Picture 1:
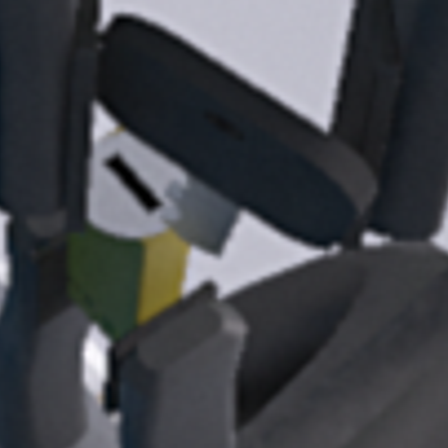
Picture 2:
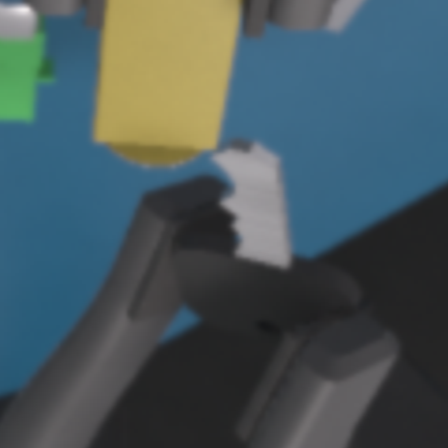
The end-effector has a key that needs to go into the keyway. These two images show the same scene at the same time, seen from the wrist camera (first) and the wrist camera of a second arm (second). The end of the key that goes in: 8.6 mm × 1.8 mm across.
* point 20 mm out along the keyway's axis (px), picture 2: (141, 222)
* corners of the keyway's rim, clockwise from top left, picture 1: (101, 162), (117, 151), (165, 205), (149, 215)
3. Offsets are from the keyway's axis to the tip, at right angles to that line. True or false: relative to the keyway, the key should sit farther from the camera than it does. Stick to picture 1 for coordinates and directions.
True
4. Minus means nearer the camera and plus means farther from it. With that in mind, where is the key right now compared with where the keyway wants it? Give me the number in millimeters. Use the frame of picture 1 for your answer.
-8.5 mm
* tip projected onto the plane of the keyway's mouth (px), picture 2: (246, 123)
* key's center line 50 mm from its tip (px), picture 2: (269, 315)
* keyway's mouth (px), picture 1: (133, 183)
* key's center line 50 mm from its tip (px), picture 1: (231, 117)
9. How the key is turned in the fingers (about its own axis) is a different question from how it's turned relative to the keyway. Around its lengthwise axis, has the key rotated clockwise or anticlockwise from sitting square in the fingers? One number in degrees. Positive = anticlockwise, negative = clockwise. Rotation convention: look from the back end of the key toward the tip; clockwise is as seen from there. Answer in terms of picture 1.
-31
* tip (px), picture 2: (242, 145)
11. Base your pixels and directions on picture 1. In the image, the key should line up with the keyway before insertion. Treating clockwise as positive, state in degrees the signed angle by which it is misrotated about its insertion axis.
-18°
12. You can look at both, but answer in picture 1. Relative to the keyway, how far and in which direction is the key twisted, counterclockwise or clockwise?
It's twisted 18° counterclockwise.
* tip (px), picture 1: (190, 236)
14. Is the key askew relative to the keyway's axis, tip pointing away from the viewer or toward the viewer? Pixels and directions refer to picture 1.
away
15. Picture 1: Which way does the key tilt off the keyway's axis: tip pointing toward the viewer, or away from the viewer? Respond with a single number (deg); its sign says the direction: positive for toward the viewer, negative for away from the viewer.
-16
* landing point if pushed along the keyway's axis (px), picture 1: (187, 252)
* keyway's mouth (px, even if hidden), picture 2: (154, 121)
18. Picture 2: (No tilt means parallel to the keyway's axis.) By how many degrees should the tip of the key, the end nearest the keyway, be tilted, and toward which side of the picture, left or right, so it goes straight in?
11° to the right
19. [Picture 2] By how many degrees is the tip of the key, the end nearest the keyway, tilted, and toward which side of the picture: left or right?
11° to the left
